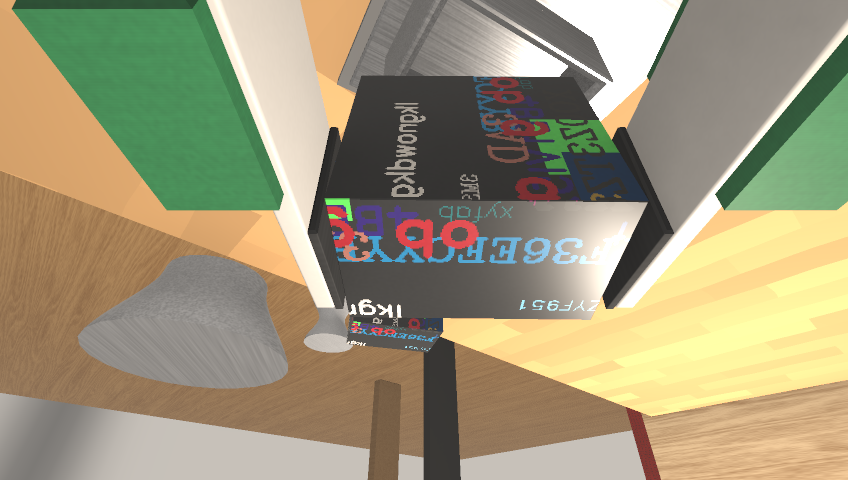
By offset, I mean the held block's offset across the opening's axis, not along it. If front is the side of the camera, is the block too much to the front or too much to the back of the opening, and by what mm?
Too much to the front, 4.1 mm.
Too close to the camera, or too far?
Too close.
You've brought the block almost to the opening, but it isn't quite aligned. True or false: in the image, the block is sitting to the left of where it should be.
True
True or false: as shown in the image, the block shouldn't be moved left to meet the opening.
True
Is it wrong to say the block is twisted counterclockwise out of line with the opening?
No
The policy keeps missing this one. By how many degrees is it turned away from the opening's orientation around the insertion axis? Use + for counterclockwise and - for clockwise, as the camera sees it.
29°
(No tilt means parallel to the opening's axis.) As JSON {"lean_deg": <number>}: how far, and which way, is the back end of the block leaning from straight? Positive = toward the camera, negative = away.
{"lean_deg": 9}
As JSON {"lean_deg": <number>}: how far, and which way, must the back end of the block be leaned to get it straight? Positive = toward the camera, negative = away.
{"lean_deg": -9}
